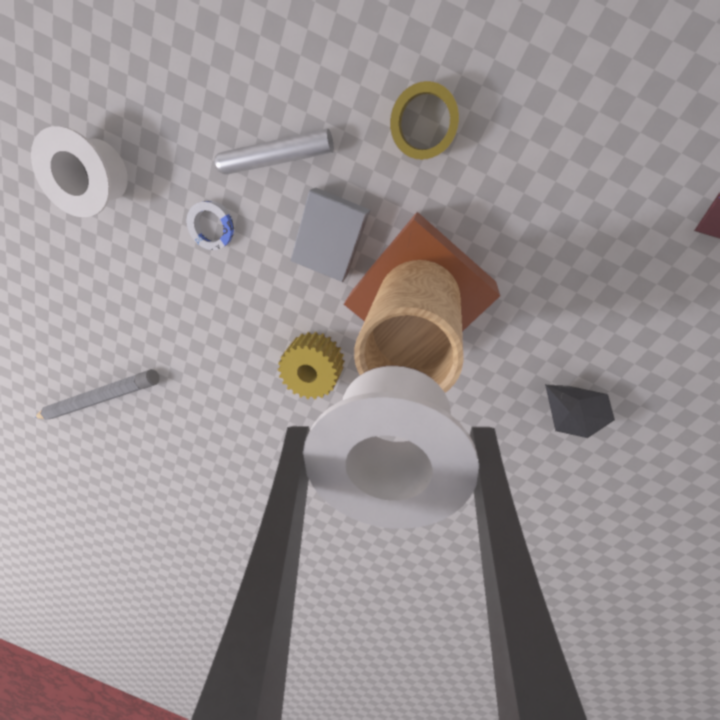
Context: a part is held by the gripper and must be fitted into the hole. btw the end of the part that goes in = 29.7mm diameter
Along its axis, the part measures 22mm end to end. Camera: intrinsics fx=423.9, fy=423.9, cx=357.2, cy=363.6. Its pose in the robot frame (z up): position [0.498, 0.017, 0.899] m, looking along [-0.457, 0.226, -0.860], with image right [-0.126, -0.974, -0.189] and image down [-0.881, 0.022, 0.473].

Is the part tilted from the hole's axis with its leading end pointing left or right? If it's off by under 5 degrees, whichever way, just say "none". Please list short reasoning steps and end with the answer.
Leading end at (395, 413)
20 mm back along its center line: (388, 464)
If it were straight, that would be at (385, 462)
The difference has a component of 3.6 px right
At about 4.32 px/mm, that's 3.6 / 4.32 = 0.8 mm
Its tail end leans asin(0.8 / 20) = 2° that way, so its leading end points left
Answer: none

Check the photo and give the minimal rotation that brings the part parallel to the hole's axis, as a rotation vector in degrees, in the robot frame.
[-2, 2, 0]

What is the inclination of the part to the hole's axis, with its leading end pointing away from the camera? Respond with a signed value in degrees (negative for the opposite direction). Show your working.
If it were straight, the part would be seen about 36° from end-on
It's seen about 37° from end-on
Its tail end leans 37 - 36 = 1° away from the camera, so its leading end points toward the camera
Answer: -1

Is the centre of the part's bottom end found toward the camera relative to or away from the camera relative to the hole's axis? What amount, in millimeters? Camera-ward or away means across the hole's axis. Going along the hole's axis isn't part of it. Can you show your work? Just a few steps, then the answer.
Leading end at (395, 413), hole at (407, 358)
Gap along the axis ≈ 38.1 mm
Pushed straight in, it lands at (407, 350)
Its miss has a component of 7.5 px toward the camera
Scale that way ≈ 2.52 px/mm
Offset = 7.5 / 2.52 = 3.0 mm
Answer: 3.0 mm toward

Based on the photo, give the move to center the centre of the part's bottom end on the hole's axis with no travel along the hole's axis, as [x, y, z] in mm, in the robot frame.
[-3.0, 0.2, 0.0]

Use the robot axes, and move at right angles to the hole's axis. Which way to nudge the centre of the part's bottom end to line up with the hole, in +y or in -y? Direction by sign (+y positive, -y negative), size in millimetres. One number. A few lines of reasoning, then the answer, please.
Move right ≈ 0.5 mm, along [-0.24, -0.97, 0.00]
Move away from the camera ≈ 3.0 mm, along [-0.97, 0.24, 0.00]
y: 0.5 × -0.97 + 3.0 × 0.24 = 0.2 mm
Answer: 0.2

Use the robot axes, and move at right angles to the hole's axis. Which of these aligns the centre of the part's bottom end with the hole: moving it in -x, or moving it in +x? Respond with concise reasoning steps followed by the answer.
Move right ≈ 0.5 mm, along [-0.24, -0.97, 0.00]
Move away from the camera ≈ 3.0 mm, along [-0.97, 0.24, 0.00]
x: 0.5 × -0.24 + 3.0 × -0.97 = -3.0 mm
Answer: -x

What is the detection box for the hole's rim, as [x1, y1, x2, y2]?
[363, 317, 453, 396]

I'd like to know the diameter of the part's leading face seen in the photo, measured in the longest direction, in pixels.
109

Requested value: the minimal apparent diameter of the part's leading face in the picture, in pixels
87

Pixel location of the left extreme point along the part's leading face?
(342, 403)

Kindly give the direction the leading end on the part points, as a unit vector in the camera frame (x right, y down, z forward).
[0.15, -0.50, 0.85]

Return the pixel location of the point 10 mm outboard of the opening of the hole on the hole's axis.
(404, 372)

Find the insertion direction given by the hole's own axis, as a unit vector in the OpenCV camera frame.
[0.19, -0.47, 0.86]
